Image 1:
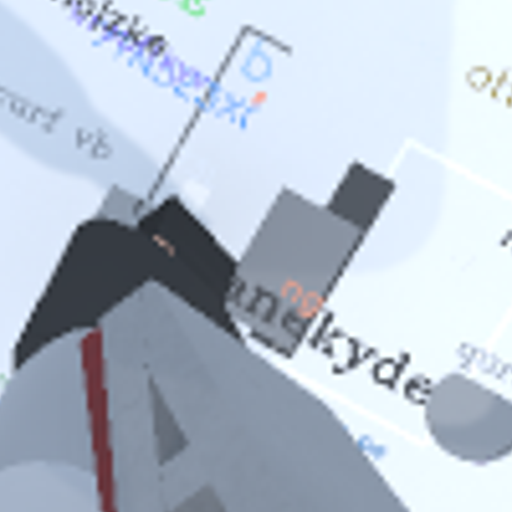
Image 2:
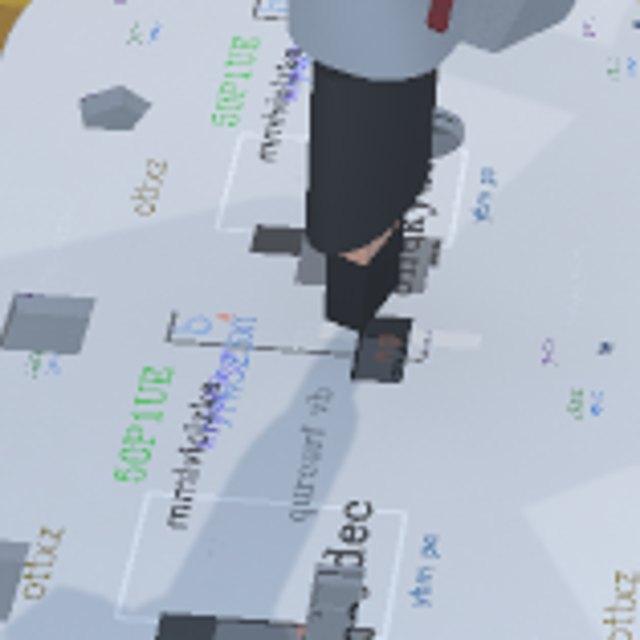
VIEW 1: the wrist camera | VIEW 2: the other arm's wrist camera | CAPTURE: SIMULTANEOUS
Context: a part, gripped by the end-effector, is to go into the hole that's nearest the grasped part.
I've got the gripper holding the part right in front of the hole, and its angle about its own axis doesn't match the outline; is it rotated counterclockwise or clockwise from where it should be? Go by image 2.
It's rotated 20° clockwise from where it should be.
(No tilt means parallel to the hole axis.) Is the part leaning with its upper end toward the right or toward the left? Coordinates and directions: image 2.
Its upper end is leaning toward the right.
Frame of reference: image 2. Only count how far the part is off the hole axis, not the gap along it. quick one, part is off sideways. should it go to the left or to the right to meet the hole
to the right
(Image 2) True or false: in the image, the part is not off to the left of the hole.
False
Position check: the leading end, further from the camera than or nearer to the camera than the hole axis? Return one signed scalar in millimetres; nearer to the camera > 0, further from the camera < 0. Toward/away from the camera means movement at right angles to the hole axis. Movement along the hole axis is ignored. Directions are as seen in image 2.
-3.9
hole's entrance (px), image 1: (146, 232)
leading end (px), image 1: (189, 240)
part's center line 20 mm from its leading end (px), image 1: (151, 341)
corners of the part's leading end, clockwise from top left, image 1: (142, 220), (174, 194), (236, 260), (203, 286)
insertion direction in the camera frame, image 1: [0.15, -0.25, 0.96]
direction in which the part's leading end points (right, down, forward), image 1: [0.18, -0.31, 0.93]
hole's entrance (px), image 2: (381, 348)
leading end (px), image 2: (362, 302)
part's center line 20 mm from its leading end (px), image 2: (371, 149)
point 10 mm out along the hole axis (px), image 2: (379, 274)
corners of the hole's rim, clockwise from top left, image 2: (362, 314), (413, 318), (401, 383), (349, 380)
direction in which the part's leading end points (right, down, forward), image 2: [-0.11, 0.70, 0.70]
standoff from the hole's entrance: 2.8 mm
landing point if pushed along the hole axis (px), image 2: (362, 322)
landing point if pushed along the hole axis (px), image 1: (192, 230)
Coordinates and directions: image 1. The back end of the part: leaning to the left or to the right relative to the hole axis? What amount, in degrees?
1° left
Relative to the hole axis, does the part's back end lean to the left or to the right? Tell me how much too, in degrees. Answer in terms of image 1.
1° left
